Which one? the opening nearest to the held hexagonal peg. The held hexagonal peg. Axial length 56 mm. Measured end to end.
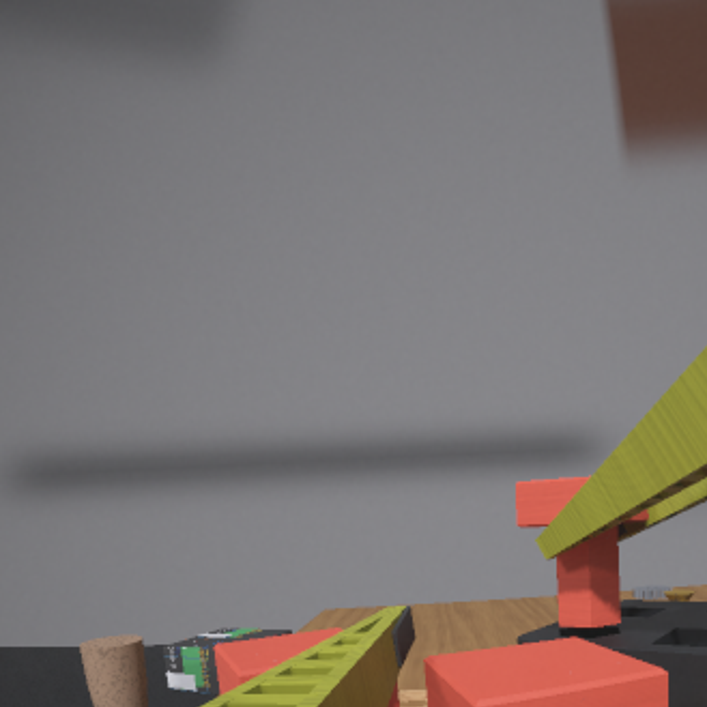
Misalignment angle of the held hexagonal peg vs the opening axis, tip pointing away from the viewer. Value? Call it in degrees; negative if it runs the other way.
0

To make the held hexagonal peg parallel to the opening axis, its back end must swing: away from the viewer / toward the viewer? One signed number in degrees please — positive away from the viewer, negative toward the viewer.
0

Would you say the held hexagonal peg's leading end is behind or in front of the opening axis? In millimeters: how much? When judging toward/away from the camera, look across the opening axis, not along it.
Hard to tell from this view: somewhere between 14.0 mm in front and 5.0 mm behind. I'd look again from closer, or from another side.
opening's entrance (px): [589, 631]
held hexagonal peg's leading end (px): [589, 621]
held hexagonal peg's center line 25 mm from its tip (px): [586, 559]
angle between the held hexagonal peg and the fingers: 60°

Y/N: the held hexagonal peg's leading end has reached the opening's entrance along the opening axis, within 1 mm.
no
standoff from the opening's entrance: 4.0 mm
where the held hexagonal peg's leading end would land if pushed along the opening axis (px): [589, 631]
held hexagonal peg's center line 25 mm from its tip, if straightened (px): [586, 559]
